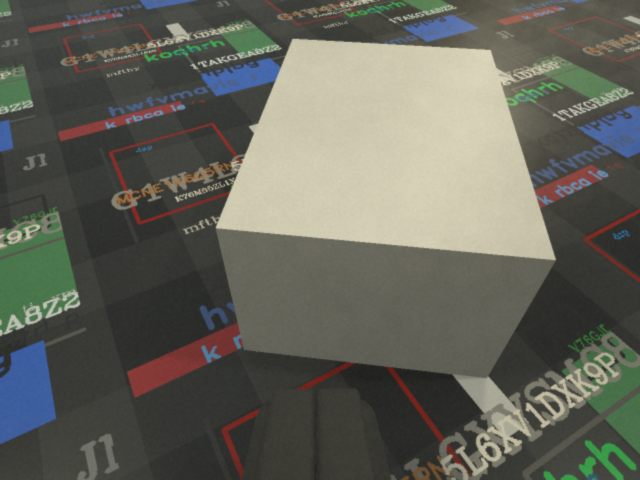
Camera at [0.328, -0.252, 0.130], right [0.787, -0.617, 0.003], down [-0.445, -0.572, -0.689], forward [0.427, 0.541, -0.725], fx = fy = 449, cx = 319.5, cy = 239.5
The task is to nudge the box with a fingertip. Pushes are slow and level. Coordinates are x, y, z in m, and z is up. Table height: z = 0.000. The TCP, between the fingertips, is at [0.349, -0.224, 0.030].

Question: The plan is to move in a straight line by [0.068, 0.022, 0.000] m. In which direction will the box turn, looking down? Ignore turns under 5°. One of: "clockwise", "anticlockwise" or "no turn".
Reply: anticlockwise

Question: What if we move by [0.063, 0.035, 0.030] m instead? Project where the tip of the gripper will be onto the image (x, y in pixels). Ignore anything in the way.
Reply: [421, 146]

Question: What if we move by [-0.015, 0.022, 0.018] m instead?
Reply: [190, 369]

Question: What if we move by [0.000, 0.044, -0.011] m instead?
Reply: [221, 329]

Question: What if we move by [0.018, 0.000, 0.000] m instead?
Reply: [376, 393]

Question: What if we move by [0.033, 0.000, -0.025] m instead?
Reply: [407, 400]
